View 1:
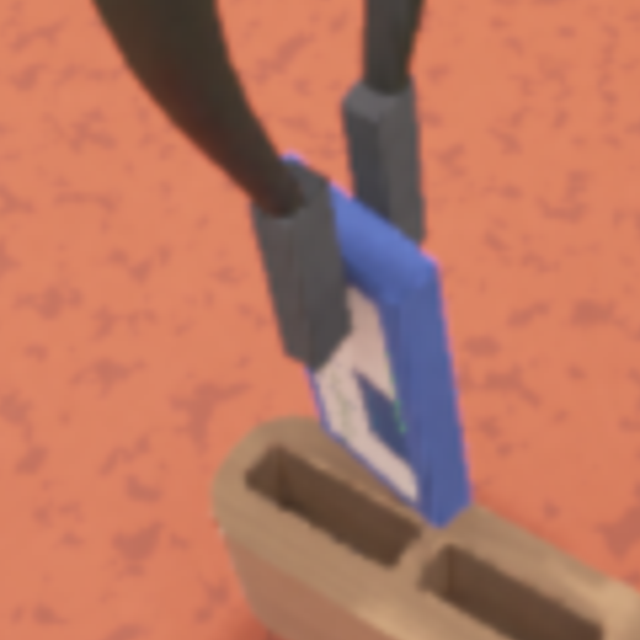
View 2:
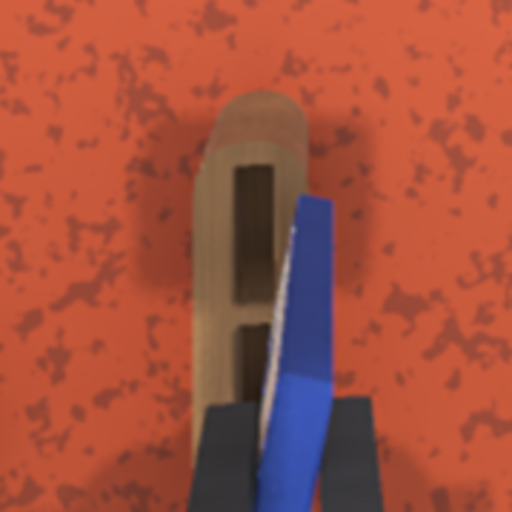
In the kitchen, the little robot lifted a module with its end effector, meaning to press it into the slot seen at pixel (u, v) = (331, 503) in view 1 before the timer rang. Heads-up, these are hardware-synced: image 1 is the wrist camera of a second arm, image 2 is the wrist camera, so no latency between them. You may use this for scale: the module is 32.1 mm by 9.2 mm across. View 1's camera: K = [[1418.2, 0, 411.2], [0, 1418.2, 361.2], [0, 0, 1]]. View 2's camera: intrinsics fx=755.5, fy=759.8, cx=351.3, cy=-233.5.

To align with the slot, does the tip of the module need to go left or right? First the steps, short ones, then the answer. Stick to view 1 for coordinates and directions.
Tip at [396, 462], slot at [331, 503]
Gap along the axis ≈ 2.0 mm
Pushed straight in, it lands at [397, 467]
Its miss has a component of 71.0 px right
Scale that way ≈ 5.5 px/mm
Offset = 71.0 / 5.5 = 12.9 mm
Answer: left
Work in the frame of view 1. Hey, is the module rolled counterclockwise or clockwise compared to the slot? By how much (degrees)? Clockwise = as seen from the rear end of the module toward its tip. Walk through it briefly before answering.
Across its tip, its midline runs from [381, 476] to [411, 449]
Matched to the slot, that would run from [384, 478] to [407, 446]
So it's rolled about 13° clockwise
Answer: 13° clockwise
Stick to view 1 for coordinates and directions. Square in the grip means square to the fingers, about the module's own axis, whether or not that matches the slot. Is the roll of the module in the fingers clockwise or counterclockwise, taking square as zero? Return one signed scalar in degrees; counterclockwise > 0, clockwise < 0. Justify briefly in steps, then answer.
Across its tip, its midline runs from [381, 476] to [411, 449]
Square in the fingers, that would run from [384, 478] to [407, 446]
So it's rolled about 13° clockwise
Answer: -13
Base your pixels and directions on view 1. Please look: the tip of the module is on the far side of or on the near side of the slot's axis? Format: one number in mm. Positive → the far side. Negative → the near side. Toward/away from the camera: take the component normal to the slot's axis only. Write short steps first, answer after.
View 1: tip at [396, 462], slot at [331, 503]
View 2: tip at [303, 262], slot at [254, 235]
Let g be the gap along the axis, d the offset away from view 1's camera, and s the offset to the right in view 1
s ≈ 12.9 mm
In view 1 it looks 4.5 mm out along the axis: 0.47 g + 0.88 d - 0.05 s = 4.5
In view 2 it looks 4.6 mm out along the axis: 0.44 g - 0.71 d + 0.55 s = 4.6
Solving: g = 2.0 mm, d = 4.8 mm
Answer: 4.8
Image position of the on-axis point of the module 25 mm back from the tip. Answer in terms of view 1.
[379, 390]
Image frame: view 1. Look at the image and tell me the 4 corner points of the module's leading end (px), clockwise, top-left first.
[325, 426], [355, 401], [470, 500], [440, 528]
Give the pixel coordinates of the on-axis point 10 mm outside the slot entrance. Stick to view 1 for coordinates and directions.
[325, 476]
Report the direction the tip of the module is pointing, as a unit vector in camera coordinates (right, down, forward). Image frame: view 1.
[0.10, 0.54, 0.83]
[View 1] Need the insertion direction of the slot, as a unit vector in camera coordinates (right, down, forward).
[0.06, 0.55, 0.84]
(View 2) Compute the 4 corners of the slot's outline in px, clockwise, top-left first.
[233, 166], [274, 164], [275, 304], [233, 306]
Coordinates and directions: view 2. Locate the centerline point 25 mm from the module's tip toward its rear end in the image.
[298, 322]
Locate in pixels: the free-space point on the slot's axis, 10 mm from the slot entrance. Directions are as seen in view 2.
[251, 256]
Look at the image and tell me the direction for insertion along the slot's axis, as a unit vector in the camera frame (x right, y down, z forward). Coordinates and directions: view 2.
[-0.05, 0.10, 0.99]
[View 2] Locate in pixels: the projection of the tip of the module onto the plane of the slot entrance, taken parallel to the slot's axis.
[303, 258]
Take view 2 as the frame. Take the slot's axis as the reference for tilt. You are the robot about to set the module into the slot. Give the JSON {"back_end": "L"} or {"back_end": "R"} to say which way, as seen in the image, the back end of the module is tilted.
{"back_end": "L"}
